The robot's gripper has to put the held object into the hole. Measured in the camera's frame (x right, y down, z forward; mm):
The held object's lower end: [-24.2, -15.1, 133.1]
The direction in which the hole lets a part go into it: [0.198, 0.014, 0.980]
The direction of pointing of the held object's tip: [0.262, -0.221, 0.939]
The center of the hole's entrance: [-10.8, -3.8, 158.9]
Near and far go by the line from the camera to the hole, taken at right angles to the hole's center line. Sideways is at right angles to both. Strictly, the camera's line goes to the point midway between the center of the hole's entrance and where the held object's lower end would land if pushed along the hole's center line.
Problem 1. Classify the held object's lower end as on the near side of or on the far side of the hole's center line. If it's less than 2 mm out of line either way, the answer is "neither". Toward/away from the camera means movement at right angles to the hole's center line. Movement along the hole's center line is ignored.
Far side
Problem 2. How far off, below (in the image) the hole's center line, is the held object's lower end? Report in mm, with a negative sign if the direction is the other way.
-8.6
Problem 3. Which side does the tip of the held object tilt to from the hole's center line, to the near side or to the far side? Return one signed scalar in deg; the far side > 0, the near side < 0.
-0.7
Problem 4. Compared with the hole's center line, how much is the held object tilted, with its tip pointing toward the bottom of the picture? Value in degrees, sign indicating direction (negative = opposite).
-14.2
